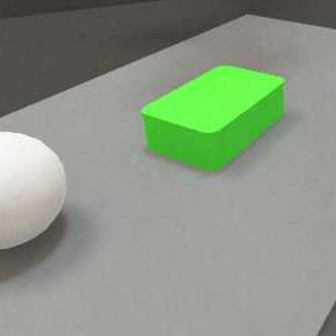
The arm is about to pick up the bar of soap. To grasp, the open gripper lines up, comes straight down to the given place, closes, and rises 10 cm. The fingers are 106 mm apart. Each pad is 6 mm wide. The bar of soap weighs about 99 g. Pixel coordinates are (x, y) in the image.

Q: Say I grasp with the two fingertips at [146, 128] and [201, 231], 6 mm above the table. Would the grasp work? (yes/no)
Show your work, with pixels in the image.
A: Way in: clear.
The fingers overlap it by 19 mm from their tips.
They only catch its edge, so the first finger pushes it aside.
Answer: no
